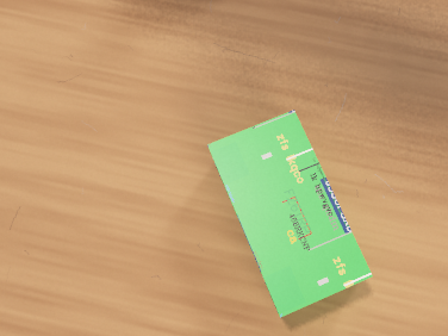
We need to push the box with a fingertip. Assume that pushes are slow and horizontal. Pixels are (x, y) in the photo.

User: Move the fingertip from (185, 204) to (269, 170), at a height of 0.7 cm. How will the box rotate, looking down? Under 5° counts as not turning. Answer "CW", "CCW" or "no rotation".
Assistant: CW
